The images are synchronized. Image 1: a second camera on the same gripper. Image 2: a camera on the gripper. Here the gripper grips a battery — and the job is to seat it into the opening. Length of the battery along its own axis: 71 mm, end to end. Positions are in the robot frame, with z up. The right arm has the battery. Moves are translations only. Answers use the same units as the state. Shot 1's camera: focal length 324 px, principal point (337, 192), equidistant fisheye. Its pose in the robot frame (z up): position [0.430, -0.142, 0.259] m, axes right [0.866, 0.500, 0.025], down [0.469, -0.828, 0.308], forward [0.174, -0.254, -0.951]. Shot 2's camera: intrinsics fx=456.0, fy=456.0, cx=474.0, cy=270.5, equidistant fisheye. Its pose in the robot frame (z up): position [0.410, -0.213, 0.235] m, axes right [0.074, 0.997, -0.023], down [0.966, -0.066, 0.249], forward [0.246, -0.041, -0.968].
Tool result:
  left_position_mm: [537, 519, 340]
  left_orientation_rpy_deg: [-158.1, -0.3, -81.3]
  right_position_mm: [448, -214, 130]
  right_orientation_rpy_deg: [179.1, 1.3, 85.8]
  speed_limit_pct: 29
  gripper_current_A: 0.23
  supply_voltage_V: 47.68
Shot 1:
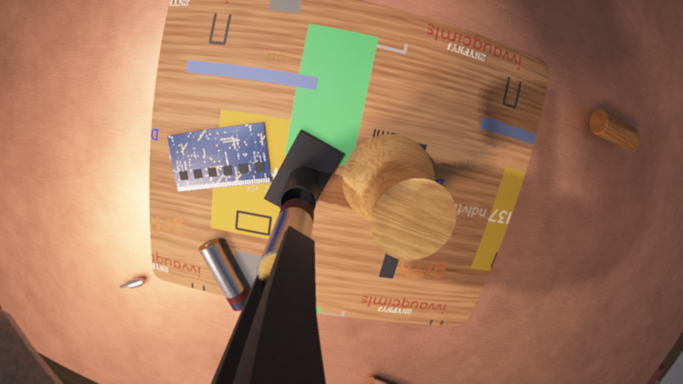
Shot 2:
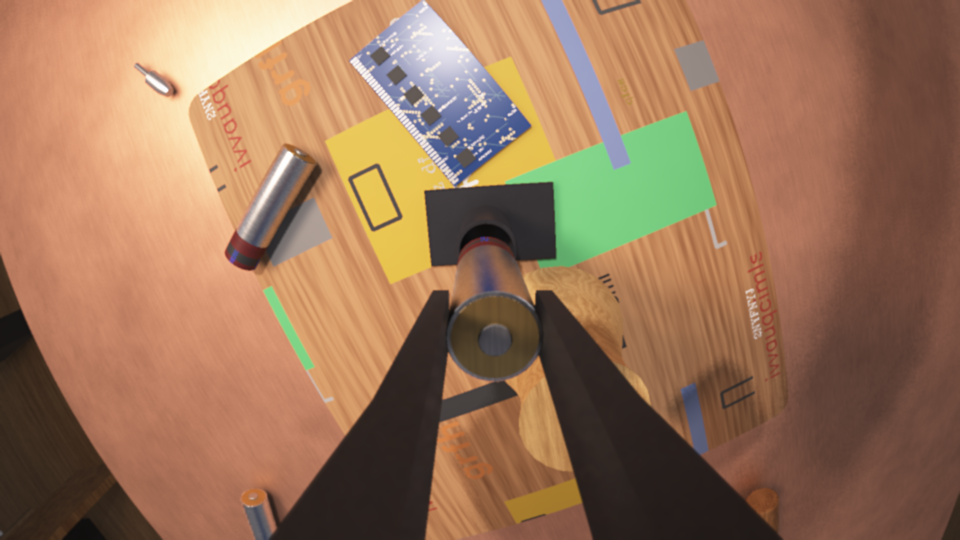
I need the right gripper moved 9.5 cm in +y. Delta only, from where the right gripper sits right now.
[0, 95, 0]

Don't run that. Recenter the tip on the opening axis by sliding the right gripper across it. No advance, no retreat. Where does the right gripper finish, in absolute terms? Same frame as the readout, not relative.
[446, -214, 130]
